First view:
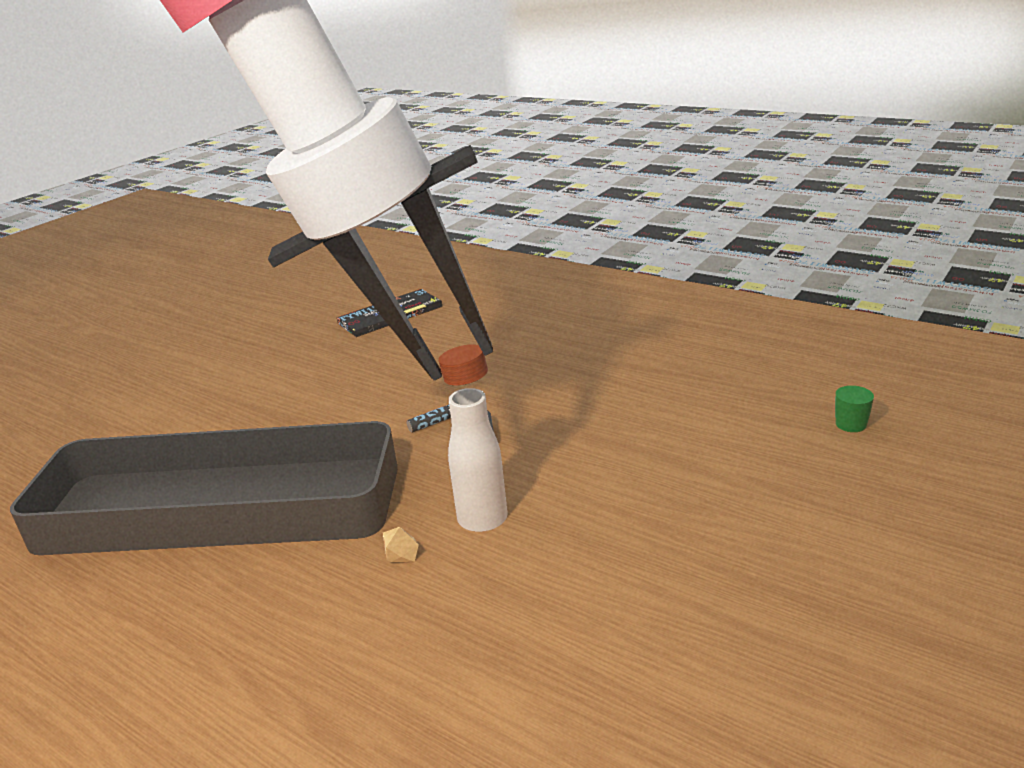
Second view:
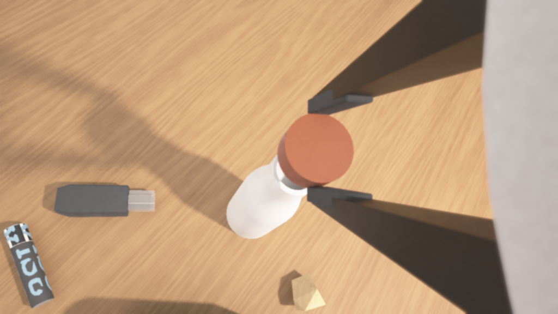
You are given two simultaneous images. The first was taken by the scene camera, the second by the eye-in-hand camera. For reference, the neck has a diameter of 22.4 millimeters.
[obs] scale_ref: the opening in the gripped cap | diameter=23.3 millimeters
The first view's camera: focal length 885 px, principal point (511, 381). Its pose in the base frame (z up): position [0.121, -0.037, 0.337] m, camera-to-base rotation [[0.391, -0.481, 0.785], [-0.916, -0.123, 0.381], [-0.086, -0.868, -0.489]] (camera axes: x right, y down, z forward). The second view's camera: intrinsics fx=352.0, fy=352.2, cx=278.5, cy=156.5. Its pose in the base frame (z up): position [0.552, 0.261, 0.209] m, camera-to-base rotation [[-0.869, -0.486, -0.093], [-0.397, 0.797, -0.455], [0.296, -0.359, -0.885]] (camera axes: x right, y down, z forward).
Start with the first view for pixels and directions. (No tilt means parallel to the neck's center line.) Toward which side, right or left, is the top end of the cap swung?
left
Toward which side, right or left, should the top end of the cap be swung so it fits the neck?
right
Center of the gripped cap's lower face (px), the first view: (466, 374)
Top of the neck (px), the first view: (467, 397)
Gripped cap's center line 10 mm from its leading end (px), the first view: (462, 360)
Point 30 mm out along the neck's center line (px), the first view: (461, 353)
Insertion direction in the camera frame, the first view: [0.09, 0.87, 0.49]
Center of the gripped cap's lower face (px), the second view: (309, 155)
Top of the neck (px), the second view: (296, 170)
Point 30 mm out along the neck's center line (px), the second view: (323, 144)
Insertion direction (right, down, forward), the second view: [-0.30, 0.36, 0.89]
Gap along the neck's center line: 15.5 mm
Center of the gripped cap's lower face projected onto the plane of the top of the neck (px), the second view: (296, 168)
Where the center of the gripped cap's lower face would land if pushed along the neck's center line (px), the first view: (469, 397)
